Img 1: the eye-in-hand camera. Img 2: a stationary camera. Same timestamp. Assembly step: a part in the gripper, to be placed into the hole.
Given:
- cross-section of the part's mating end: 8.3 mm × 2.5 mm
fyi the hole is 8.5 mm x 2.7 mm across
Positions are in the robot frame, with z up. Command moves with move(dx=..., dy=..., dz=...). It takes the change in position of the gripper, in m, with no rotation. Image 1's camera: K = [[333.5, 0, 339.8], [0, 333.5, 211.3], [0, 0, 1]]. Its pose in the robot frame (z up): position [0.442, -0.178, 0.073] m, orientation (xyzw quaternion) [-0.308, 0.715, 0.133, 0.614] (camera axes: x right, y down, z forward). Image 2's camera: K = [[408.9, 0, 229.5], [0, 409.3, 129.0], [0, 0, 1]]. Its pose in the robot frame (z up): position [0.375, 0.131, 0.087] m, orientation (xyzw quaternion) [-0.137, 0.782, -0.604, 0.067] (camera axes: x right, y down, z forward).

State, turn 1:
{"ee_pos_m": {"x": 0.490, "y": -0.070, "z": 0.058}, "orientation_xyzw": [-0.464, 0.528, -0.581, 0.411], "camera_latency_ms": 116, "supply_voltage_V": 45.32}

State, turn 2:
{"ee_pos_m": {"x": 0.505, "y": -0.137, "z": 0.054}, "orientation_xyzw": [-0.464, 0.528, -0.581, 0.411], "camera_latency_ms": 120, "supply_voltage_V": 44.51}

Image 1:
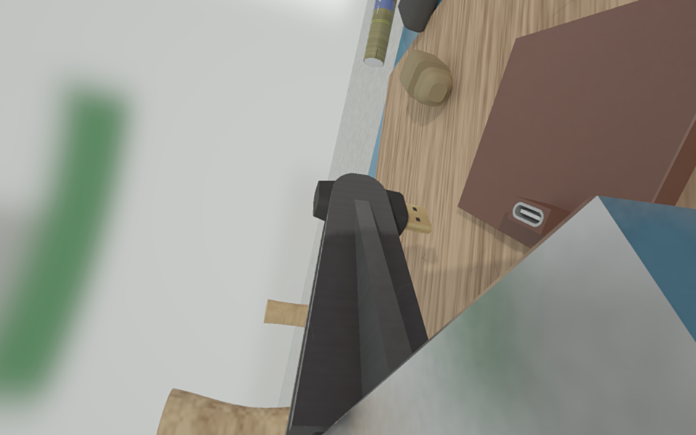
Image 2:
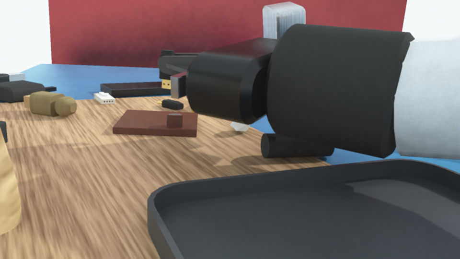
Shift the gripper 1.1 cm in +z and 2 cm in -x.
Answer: move(dx=-0.020, dy=0.000, dz=0.011)
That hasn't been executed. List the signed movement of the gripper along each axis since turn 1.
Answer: {"x": 0.015, "y": -0.067, "z": -0.004}
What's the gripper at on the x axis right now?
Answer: 0.505 m
